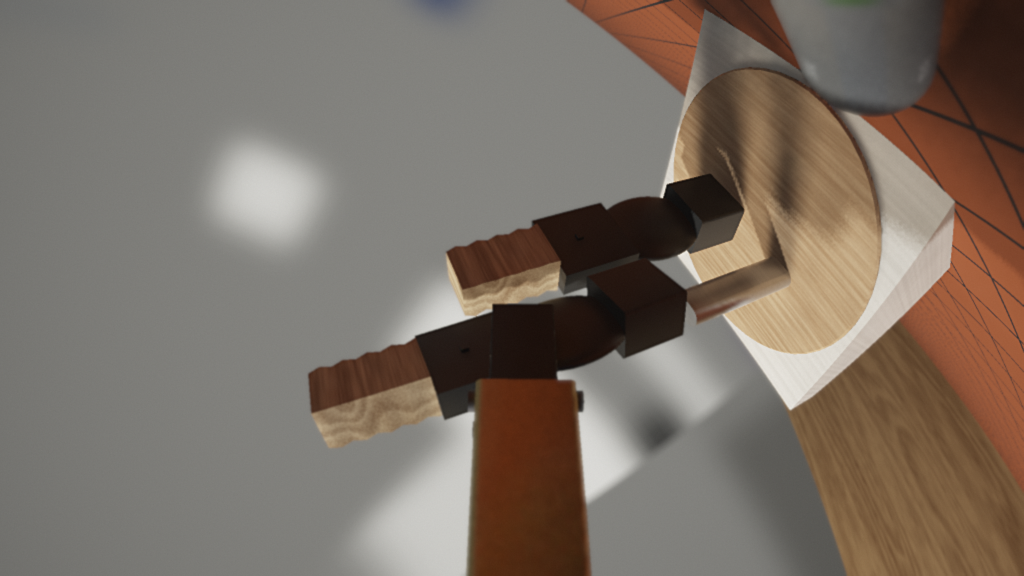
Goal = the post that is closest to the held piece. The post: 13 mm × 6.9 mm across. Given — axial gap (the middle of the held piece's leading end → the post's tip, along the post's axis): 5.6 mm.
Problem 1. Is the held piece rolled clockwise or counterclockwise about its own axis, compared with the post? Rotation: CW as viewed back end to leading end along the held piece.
counterclockwise

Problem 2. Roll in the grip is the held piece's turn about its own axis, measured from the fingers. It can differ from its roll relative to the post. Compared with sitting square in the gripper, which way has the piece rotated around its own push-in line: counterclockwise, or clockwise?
It has rotated counterclockwise, by 19 degrees.

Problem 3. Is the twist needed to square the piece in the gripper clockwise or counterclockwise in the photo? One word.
clockwise

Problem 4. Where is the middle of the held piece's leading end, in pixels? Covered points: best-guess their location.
(664,295)

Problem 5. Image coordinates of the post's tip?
(684,309)

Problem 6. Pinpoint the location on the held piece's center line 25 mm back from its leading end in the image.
(594,320)

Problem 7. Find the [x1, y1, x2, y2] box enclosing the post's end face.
[673, 291, 696, 326]

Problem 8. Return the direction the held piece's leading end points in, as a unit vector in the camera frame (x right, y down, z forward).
[0.93, -0.28, 0.24]

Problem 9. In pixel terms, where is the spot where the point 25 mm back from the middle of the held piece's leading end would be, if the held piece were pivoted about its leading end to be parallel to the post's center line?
(594,320)

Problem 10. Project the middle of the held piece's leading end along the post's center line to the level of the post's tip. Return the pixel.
(678,290)

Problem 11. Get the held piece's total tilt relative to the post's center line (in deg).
0
